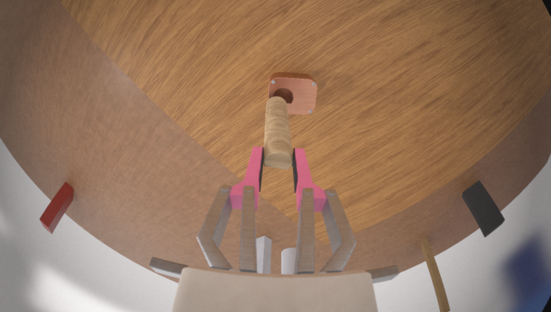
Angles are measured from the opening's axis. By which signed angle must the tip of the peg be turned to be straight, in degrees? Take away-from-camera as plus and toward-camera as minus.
+6.1°
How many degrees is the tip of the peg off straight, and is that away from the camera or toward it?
6.1°, toward the camera
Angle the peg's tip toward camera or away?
away
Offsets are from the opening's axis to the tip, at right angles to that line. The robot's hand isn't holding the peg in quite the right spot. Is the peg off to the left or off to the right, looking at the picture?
It's off to the left.
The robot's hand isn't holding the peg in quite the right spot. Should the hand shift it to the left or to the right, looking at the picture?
It should shift it to the right.
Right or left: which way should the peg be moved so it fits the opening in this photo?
right
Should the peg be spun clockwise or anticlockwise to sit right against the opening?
anticlockwise
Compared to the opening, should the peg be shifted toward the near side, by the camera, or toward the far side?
Toward the near side, 6.3 mm.
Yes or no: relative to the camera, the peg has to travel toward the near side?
Yes
